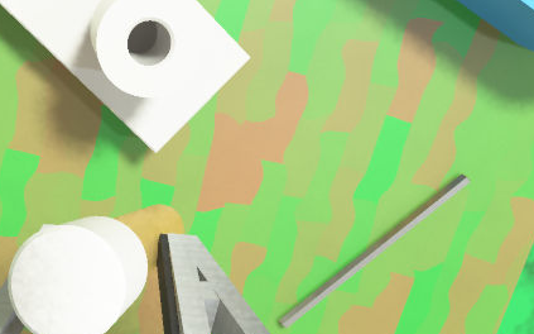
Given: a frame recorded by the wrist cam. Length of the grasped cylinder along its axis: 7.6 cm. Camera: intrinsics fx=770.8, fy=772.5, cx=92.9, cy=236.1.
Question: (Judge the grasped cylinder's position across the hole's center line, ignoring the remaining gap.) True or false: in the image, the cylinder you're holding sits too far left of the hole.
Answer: True
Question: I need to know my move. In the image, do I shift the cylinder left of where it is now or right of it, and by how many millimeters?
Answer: Right of it, 1.5 mm
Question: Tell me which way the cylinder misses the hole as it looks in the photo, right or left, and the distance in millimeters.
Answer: Left, 1.5 millimeters
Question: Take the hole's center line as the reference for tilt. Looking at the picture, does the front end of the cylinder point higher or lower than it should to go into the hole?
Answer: lower
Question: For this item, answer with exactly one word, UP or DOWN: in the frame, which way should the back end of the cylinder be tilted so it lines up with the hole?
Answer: DOWN
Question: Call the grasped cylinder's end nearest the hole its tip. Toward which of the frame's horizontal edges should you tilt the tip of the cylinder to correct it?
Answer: Toward the top edge
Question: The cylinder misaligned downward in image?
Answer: Yes
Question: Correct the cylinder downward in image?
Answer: No
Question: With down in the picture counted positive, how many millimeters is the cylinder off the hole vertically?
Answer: 31.1 mm
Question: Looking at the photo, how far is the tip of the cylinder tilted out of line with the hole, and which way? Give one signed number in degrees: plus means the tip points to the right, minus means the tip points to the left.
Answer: 14°
